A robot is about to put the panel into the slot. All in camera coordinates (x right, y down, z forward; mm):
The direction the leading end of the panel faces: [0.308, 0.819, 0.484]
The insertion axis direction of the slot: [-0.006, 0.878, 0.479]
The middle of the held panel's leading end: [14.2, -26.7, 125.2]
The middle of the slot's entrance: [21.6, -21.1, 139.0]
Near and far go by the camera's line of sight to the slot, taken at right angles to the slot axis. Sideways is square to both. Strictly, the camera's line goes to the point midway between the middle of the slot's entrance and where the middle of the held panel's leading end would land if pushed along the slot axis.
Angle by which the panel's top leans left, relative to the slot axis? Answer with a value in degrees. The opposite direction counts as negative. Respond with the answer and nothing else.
18
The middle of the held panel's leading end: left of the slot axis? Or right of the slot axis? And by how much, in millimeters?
6 mm left
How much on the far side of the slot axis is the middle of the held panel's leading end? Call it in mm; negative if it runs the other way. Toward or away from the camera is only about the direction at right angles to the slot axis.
-10
